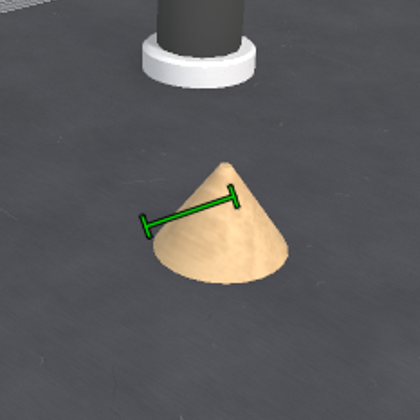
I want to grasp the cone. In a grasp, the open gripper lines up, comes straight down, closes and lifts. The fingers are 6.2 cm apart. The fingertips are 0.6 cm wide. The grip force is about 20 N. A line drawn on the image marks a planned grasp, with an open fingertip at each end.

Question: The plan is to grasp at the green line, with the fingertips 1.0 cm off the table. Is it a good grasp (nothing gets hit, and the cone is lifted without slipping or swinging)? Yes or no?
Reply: No
